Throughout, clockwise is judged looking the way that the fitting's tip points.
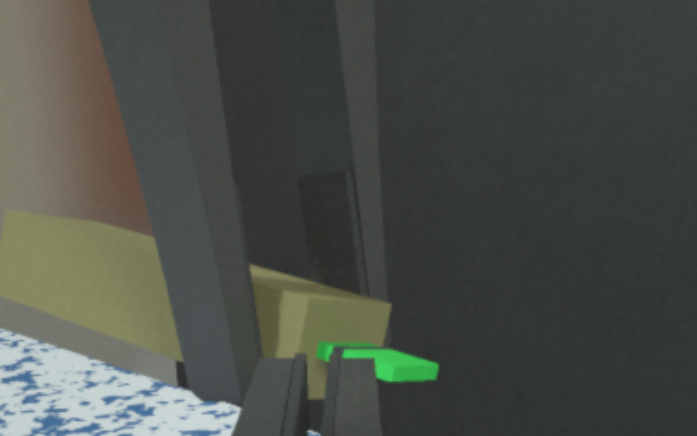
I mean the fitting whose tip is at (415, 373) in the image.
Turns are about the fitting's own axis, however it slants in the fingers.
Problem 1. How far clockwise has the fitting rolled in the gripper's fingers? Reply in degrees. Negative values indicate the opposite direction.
-14

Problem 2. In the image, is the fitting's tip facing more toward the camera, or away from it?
toward
